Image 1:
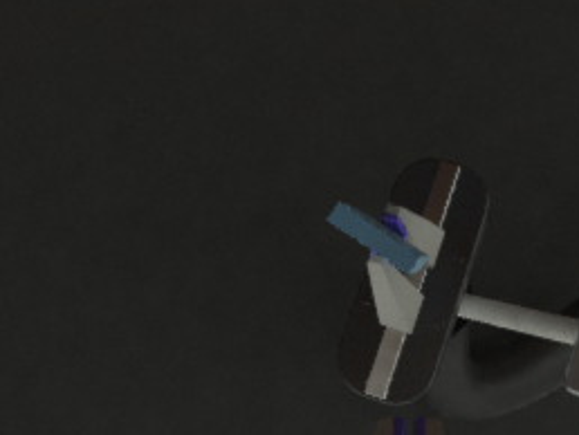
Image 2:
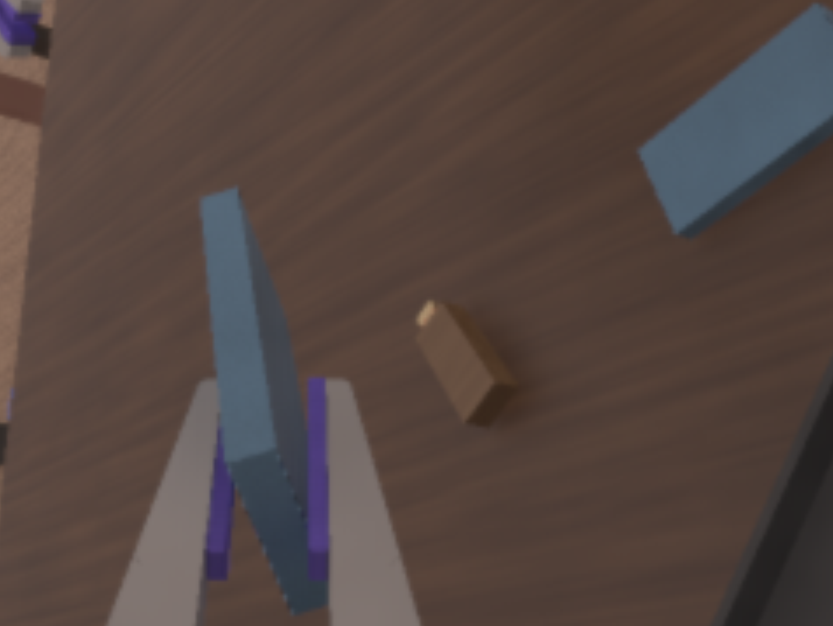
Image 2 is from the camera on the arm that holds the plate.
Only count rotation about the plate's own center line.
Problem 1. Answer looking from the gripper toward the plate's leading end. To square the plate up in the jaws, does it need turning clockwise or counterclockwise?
Clockwise
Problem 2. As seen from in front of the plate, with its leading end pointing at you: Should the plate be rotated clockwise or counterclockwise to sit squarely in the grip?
Counterclockwise
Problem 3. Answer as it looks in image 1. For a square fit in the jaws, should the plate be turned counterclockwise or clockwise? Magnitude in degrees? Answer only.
Counterclockwise, 16°
